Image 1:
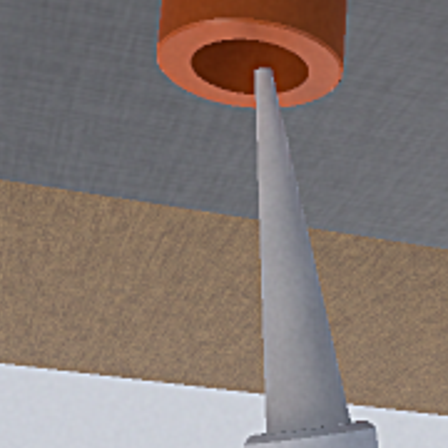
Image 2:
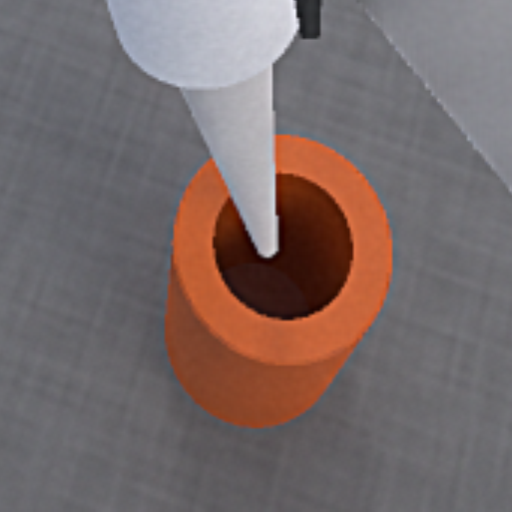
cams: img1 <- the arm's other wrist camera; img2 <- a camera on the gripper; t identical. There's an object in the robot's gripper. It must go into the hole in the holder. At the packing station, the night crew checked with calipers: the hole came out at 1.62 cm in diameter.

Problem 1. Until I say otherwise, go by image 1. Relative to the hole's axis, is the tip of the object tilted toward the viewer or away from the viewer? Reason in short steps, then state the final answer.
If it were straight, the object would be seen about 63° from end-on
It's seen about 75° from end-on
Its tail end leans 75 - 63 = 12° away from the viewer, so its tip points toward the viewer
Answer: toward

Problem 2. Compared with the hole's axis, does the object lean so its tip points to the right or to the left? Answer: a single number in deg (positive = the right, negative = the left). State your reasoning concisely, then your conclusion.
Tip at (263, 70)
30 mm back along its center line: (290, 288)
If it were straight, that would be at (246, 279)
The difference has a component of 45.7 px to the right
At about 7.58 px/mm, that's 45.7 / 7.58 = 6.0 mm
Its tail end leans asin(6.0 / 30) = 12° that way, so its tip points to the left
Answer: -12

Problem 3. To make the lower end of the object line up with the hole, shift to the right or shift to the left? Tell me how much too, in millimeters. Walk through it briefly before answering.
Tip at (263, 70), hole at (249, 68)
Gap along the axis ≈ 0.5 mm
Pushed straight in, it lands at (263, 67)
Its miss has a component of 13.4 px to the right
Scale that way ≈ 7.36 px/mm
Offset = 13.4 / 7.36 = 1.8 mm
Answer: left, 1.8 mm
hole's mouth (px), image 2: (283, 244)
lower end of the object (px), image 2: (267, 247)
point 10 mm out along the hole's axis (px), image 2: (290, 223)
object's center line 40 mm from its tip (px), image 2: (221, 60)
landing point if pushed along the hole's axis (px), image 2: (266, 248)
